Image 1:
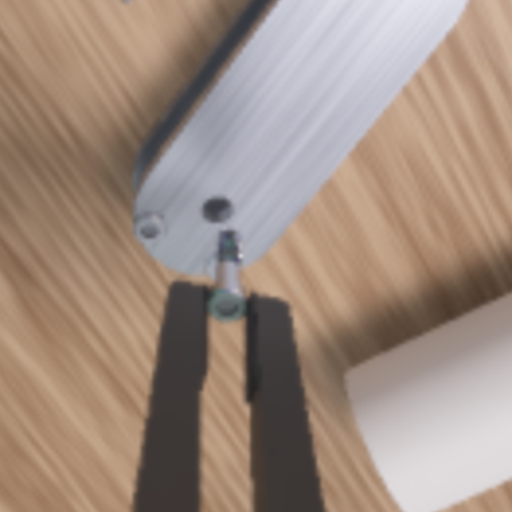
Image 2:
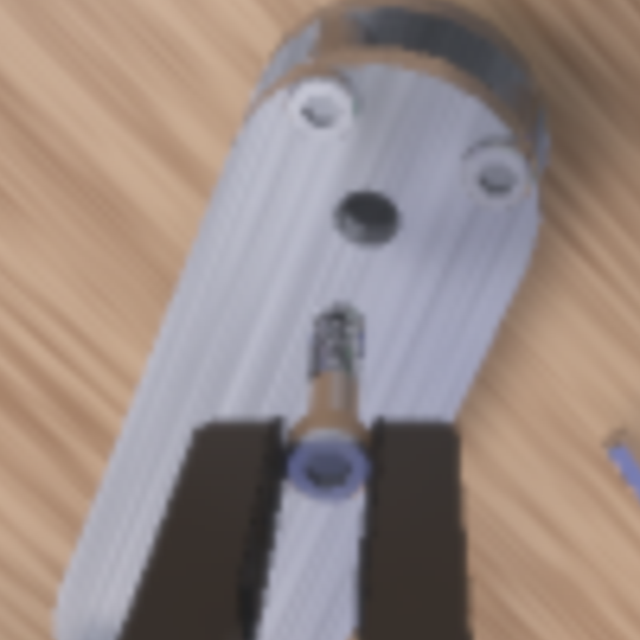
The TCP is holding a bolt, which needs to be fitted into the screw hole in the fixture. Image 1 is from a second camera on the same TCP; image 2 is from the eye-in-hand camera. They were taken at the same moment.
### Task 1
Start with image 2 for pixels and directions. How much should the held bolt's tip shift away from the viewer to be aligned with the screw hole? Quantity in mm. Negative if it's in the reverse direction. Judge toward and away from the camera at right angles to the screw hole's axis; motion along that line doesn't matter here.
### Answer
-2.4
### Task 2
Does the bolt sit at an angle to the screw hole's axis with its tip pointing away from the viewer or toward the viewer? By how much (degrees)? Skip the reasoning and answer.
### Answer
away, 2°
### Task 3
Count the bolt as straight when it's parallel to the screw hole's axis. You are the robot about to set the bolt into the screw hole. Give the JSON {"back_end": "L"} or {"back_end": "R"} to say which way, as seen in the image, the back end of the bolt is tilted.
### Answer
{"back_end": "R"}
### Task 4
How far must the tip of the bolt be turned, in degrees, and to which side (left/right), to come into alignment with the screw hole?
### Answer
6 degrees, right
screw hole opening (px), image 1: [217, 210]
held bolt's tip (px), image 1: [229, 238]
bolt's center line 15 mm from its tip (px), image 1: [227, 293]
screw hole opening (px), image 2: [367, 219]
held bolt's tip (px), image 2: [339, 323]
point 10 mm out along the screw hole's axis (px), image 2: [349, 284]
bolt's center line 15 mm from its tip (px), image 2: [330, 439]
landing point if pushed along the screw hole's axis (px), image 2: [360, 244]
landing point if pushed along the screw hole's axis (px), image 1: [224, 198]
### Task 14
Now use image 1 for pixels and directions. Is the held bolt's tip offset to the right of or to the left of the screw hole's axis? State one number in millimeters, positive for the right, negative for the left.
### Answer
1.4
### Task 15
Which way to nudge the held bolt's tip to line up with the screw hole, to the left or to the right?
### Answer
left
